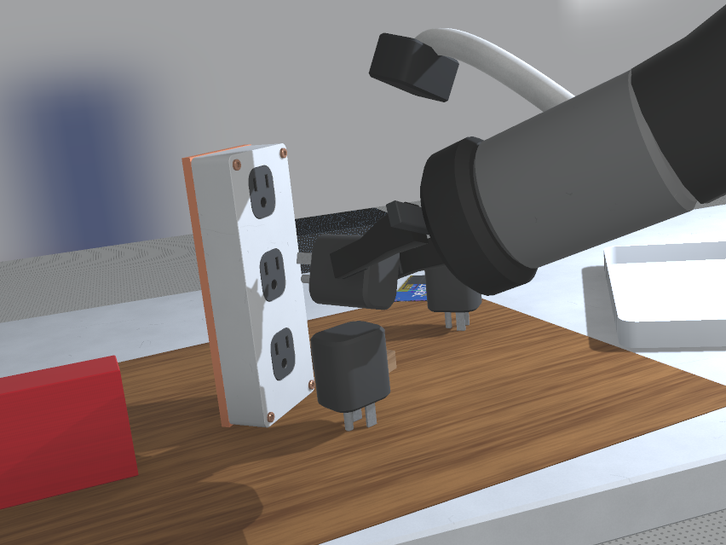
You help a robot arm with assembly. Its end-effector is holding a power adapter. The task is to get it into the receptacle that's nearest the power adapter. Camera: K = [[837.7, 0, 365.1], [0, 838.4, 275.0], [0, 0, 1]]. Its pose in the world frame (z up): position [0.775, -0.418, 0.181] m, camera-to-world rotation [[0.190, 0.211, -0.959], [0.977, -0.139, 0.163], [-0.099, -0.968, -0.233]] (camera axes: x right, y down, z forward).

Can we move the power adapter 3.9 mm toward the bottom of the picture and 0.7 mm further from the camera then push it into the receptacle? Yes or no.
No. Tilt the power adapter's rear end 3 degrees toward the top of the picture and 12 degrees further from the camera, pivoting on its tip. Twist it 19 degrees anticlockwise, as seen from its rear end. Then make that move, and push it straight in.
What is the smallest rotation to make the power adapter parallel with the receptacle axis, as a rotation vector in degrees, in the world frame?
[0, 0, 13]
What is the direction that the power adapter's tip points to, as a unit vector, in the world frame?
[-0.74, -0.67, -0.01]
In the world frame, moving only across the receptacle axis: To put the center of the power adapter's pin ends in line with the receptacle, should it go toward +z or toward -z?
-z
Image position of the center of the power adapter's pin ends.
(303, 268)
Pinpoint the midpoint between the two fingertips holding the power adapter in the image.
(358, 269)
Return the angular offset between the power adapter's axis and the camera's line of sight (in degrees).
49
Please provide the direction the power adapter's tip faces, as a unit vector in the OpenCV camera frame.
[-0.80, -0.05, 0.60]
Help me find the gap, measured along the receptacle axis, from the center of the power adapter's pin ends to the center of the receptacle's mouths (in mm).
20.5
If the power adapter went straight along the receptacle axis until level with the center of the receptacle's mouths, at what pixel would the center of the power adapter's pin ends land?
(272, 268)
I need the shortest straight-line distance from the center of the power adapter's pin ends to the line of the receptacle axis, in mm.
4.0
